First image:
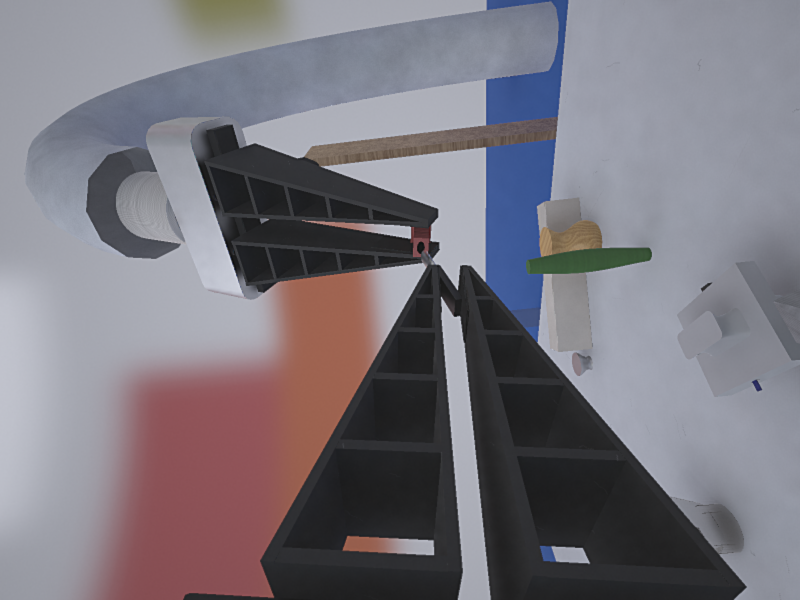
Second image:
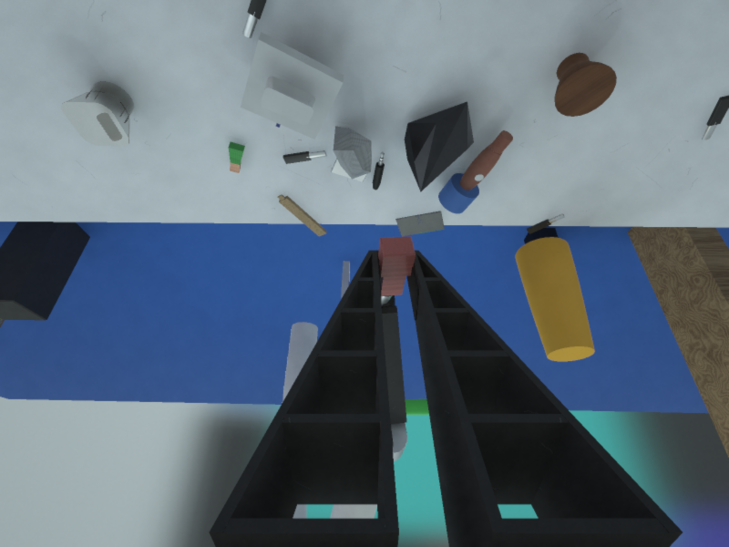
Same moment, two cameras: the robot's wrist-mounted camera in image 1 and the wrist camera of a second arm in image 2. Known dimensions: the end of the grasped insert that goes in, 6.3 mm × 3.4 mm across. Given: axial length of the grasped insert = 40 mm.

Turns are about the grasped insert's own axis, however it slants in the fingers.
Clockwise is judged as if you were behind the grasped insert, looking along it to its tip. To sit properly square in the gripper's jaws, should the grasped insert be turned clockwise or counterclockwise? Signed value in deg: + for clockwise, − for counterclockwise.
-0.3
